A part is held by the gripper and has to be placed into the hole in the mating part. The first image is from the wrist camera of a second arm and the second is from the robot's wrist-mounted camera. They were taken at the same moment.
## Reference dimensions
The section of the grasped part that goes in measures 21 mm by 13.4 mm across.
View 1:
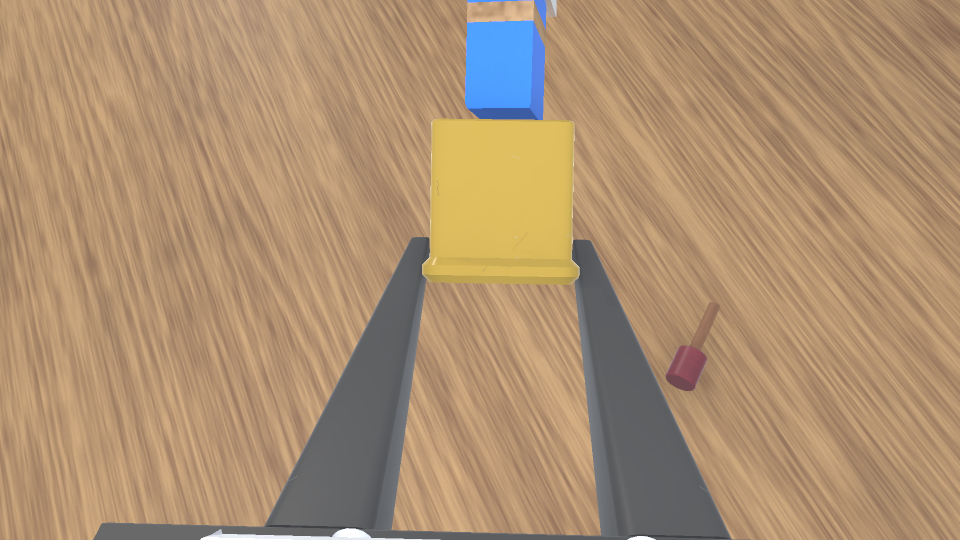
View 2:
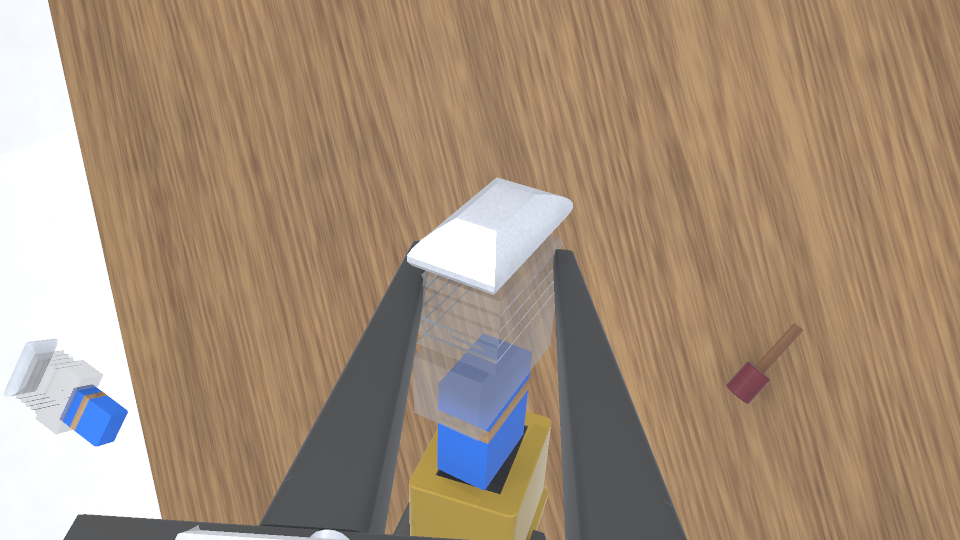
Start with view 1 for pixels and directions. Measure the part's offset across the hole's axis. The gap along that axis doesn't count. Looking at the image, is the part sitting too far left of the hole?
No

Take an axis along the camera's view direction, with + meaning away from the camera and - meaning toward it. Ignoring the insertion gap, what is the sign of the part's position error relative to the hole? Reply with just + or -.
-

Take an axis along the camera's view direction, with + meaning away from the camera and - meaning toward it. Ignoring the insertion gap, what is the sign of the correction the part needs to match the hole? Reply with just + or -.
+
